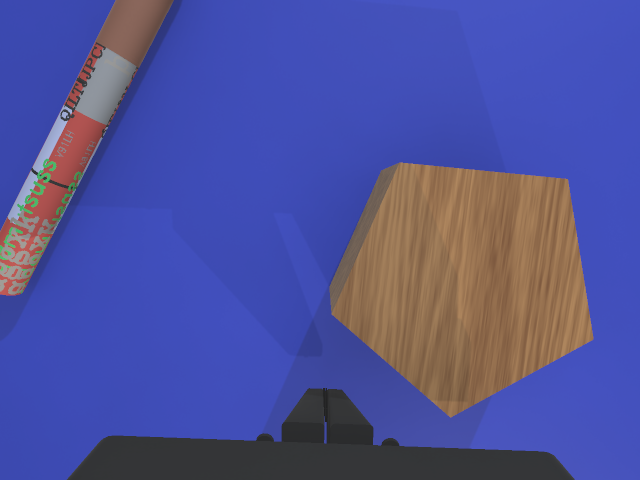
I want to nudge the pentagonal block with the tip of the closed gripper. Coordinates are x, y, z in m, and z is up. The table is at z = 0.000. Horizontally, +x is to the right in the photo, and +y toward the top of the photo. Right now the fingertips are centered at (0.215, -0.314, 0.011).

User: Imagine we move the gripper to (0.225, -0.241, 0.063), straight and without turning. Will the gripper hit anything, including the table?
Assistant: Yes
